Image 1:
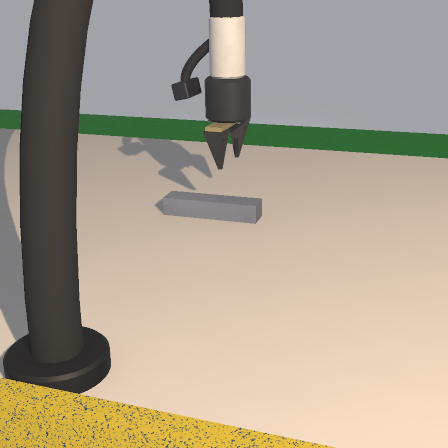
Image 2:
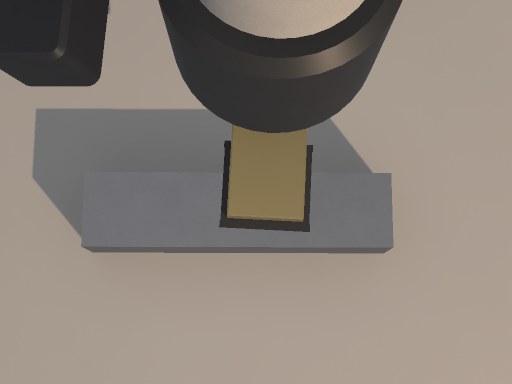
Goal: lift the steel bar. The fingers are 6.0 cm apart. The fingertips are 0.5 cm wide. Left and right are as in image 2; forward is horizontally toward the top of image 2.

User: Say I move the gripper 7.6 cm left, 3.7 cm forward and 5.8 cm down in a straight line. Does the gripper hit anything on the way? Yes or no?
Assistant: No
